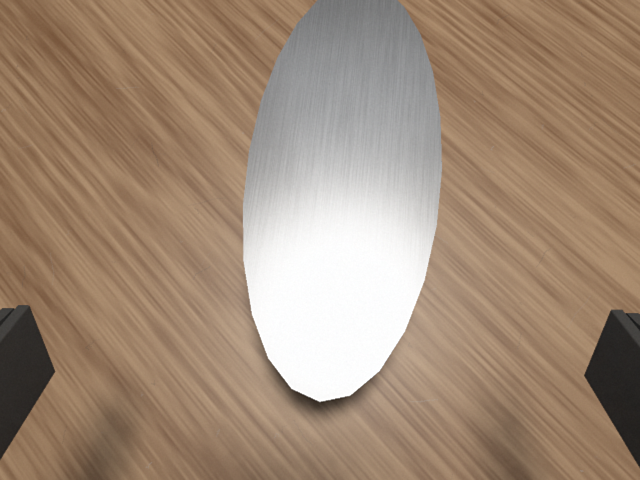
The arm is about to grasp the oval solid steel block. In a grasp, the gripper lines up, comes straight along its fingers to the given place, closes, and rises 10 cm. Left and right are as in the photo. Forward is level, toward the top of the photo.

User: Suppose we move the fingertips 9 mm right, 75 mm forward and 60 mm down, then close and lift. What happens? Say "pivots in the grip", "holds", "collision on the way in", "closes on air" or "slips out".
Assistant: holds

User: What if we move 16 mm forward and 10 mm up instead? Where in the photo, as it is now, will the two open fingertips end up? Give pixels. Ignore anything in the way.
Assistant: (31, 244) and (608, 249)
